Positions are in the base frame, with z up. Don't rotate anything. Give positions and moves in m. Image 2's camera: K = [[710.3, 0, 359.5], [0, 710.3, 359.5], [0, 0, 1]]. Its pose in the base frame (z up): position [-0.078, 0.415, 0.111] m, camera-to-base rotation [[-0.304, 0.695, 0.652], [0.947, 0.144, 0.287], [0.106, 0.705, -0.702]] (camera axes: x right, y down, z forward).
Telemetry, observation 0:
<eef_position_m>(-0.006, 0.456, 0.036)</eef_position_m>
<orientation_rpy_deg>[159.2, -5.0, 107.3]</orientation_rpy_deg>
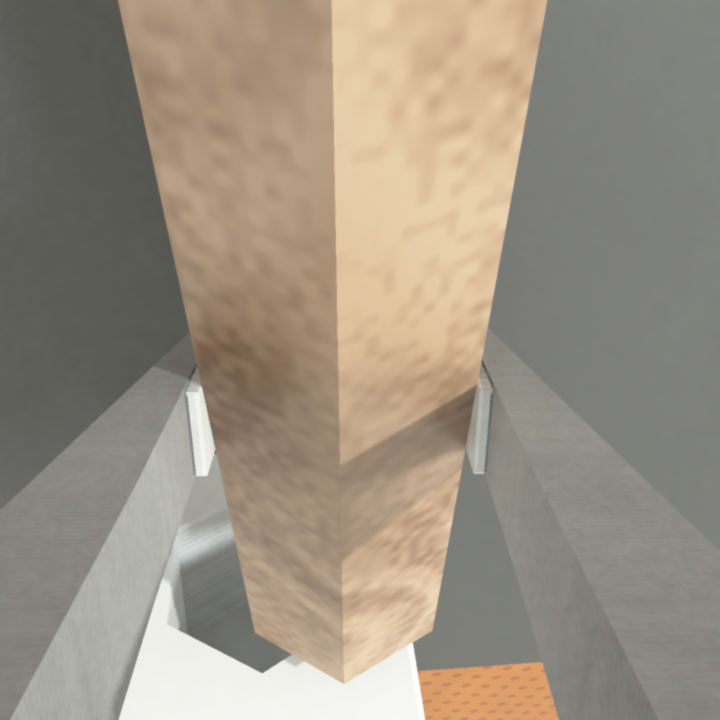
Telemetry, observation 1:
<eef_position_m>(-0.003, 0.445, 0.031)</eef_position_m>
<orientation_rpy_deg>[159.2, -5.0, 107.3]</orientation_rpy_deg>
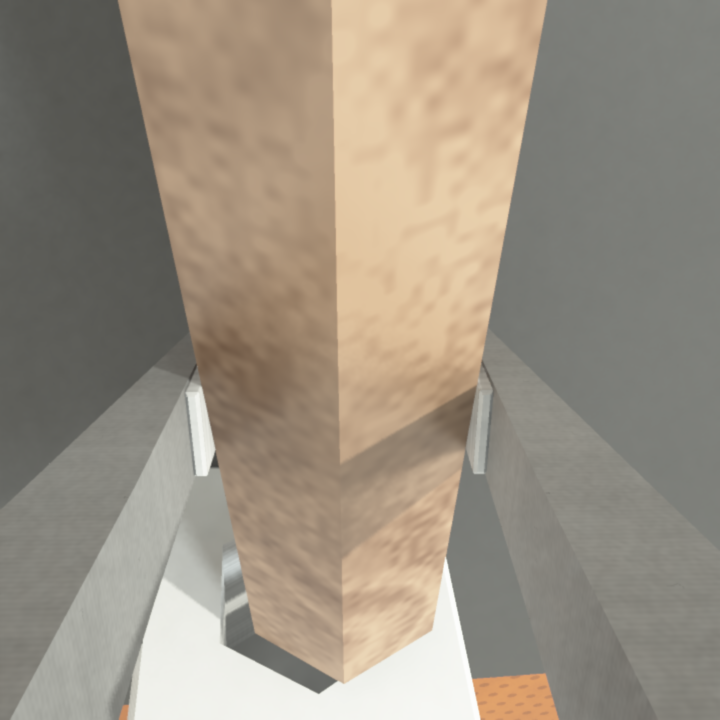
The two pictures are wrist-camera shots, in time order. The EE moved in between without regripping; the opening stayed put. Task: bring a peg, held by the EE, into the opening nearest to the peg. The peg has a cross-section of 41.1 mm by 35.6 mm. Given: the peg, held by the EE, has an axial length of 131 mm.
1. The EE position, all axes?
(-0.003, 0.445, 0.031)
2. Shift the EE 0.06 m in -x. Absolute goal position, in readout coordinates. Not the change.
(-0.063, 0.445, 0.031)
